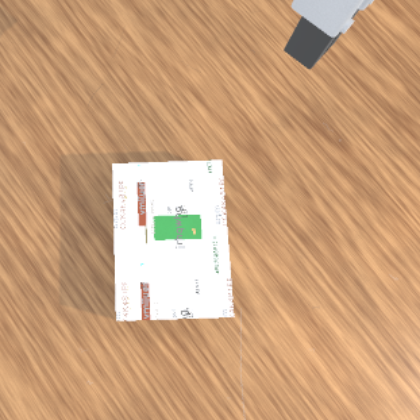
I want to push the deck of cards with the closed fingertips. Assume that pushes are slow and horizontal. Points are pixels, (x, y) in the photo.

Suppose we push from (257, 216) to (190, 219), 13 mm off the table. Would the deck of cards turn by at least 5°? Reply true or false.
true
